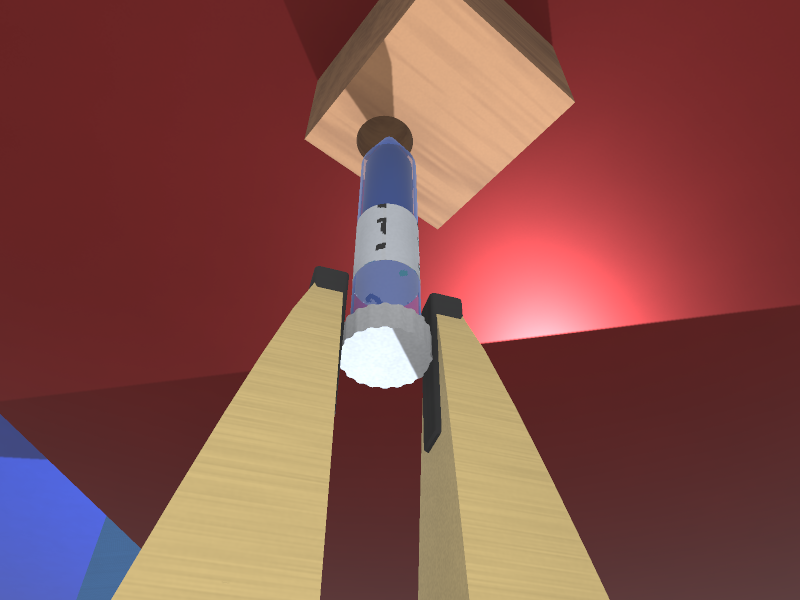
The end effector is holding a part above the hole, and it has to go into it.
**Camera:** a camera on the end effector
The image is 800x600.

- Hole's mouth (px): [384, 141]
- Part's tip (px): [389, 142]
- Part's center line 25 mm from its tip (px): [388, 189]
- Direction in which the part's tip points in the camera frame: [0.00, -0.70, 0.72]
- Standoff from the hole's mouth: 0.02 cm
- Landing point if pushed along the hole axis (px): [389, 142]
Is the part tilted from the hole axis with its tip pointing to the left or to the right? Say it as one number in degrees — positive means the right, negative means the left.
-1
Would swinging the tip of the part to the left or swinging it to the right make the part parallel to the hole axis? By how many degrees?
1 deg right
